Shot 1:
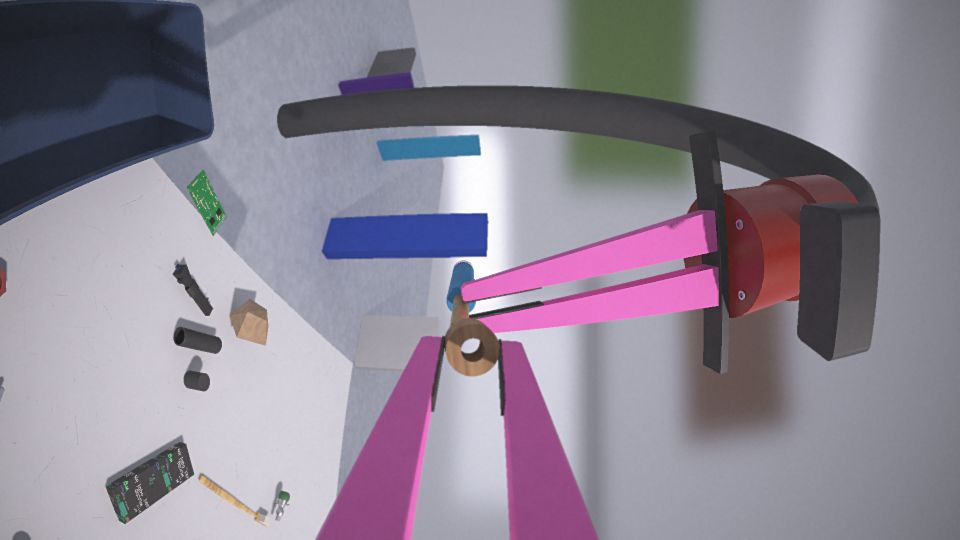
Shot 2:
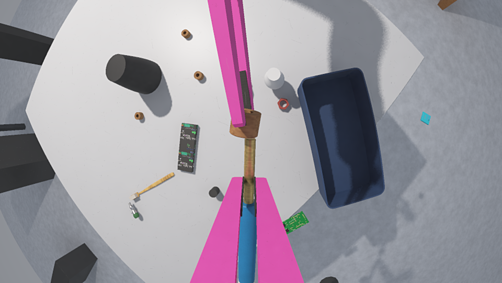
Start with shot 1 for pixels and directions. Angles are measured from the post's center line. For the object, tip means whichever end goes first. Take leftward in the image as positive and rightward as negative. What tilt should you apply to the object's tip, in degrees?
-6°

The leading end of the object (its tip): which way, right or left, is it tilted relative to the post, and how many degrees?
Left, 6°

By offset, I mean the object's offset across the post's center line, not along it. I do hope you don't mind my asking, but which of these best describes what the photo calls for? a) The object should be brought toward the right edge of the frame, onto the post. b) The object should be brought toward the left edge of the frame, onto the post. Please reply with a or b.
b

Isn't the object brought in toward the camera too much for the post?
No

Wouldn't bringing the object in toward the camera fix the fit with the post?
Yes

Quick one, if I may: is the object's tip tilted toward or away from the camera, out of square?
Away

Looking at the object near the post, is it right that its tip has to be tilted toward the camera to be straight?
Yes

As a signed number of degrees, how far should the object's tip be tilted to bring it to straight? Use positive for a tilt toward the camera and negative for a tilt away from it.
+9°
